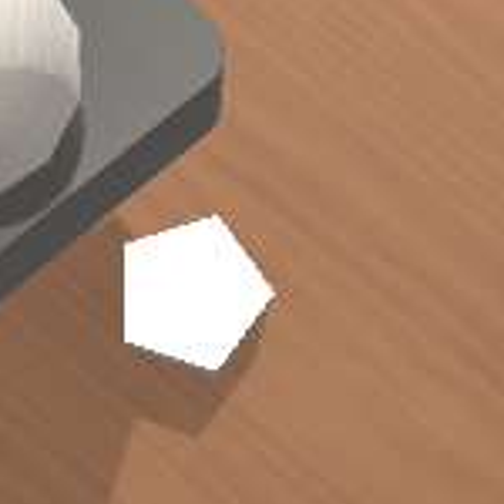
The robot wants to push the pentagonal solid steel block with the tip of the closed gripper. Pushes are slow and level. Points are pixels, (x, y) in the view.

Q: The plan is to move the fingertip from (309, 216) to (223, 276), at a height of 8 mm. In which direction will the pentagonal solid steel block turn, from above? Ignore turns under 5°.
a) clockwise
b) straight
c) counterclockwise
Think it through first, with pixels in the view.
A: In the view, it goes mostly left.
The center of mass is at (191, 296).
The push's line passes through the center of mass.
Pushing left, through the center of mass, slides it with almost no turn.
Answer: b
